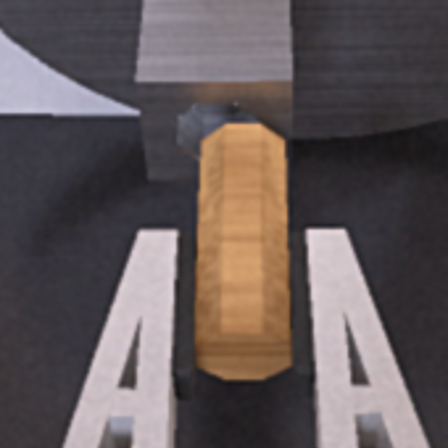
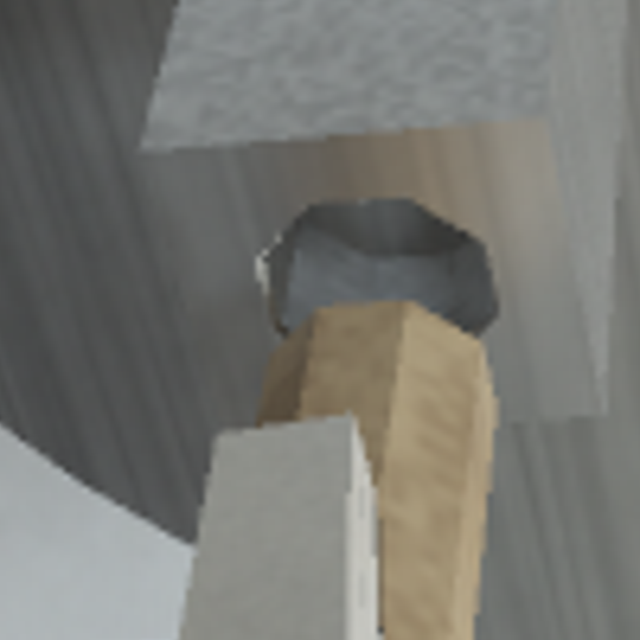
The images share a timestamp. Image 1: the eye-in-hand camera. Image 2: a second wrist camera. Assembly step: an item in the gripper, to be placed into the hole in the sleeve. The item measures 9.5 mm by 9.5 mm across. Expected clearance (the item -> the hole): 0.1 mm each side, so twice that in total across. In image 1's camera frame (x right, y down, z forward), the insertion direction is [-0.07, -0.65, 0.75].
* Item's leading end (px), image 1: (243, 151)
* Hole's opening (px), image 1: (216, 133)
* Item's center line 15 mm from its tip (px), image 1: (243, 259)
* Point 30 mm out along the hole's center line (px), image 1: (214, 359)
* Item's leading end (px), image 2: (383, 383)
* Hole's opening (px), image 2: (378, 287)
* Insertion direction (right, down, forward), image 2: [0.03, -0.58, 0.82]
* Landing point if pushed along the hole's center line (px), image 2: (389, 339)
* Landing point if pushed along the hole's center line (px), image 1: (243, 133)
